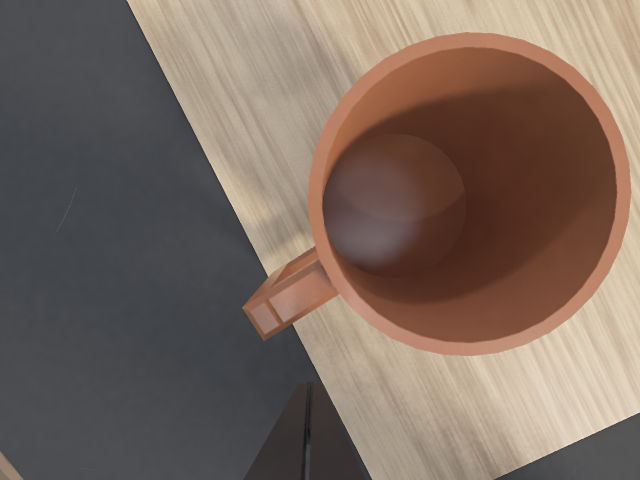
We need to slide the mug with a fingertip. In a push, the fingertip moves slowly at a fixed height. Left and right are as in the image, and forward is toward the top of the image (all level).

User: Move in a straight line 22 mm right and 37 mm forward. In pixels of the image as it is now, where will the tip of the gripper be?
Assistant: (380, 275)

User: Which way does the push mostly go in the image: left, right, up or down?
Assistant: up

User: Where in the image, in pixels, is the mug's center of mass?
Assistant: (400, 212)

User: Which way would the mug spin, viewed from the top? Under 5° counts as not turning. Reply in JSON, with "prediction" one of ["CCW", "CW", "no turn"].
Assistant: {"prediction": "no turn"}

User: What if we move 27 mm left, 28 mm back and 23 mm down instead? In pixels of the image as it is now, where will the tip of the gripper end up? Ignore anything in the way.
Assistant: (242, 430)

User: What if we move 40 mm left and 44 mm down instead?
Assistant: (223, 342)

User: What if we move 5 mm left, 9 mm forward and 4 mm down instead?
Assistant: (294, 357)

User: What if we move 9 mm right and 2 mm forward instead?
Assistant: (337, 382)

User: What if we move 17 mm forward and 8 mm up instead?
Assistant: (309, 345)

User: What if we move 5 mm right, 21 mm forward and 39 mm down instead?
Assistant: (326, 298)

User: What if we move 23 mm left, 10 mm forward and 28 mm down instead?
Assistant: (255, 330)
